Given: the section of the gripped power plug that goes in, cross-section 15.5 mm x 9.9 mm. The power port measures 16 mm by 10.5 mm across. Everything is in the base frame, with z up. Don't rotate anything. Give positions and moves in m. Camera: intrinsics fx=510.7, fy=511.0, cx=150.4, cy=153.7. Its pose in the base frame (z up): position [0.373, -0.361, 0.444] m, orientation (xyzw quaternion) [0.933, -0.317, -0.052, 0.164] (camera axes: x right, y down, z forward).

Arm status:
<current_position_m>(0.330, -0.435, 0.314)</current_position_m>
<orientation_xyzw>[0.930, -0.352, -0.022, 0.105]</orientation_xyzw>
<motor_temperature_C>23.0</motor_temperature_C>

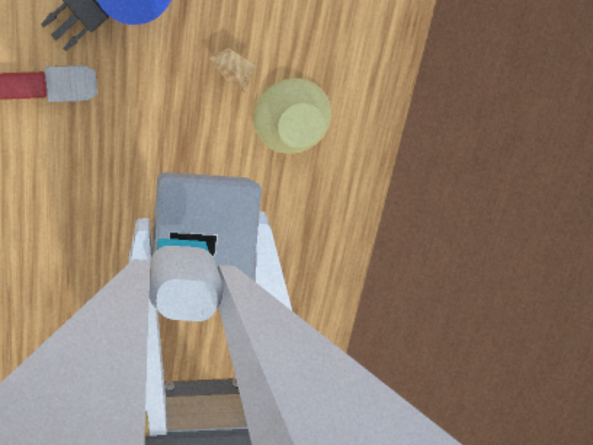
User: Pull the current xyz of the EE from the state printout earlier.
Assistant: (0.330, -0.435, 0.314)
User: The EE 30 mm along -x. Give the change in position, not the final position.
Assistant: (-0.030, 0.000, 0.000)
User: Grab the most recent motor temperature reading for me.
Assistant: 23.0 C
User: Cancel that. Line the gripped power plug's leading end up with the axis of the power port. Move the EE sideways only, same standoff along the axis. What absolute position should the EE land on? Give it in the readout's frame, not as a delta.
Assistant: (0.334, -0.438, 0.314)
